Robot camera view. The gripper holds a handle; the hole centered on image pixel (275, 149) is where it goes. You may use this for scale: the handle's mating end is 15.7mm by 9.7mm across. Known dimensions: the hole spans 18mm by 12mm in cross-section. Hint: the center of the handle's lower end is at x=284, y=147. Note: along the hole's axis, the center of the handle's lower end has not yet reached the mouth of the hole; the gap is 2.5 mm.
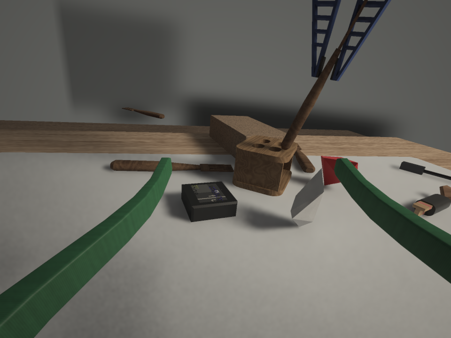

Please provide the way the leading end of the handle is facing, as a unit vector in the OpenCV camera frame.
[-0.33, 0.78, 0.53]
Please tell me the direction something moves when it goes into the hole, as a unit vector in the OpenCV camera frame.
[-0.09, 0.93, 0.37]
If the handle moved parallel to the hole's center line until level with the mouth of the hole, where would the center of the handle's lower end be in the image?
x=283, y=150
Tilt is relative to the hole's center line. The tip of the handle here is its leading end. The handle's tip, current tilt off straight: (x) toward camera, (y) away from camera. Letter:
y
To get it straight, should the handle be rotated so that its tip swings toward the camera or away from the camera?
Toward the camera
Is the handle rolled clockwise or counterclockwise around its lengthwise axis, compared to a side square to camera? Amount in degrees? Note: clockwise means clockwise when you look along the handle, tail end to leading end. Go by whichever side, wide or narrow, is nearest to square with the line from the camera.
Hard to tell from this view: somewhere between 22° clockwise and 8° counterclockwise. I'd look again from closer, or from another side.
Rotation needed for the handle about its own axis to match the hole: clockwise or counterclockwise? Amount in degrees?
Can't tell exactly from this view: probably between 20° clockwise and 10° counterclockwise. A closer look or another angle would help.
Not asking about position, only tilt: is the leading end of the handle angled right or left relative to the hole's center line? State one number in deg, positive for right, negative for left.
-17
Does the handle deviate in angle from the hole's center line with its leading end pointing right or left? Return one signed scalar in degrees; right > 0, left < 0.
-17
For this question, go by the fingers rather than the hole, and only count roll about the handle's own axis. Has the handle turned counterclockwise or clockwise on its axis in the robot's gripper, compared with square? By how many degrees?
Can't tell exactly from this view: somewhere between 8° counterclockwise and 38° counterclockwise. A closer look or another angle would help.
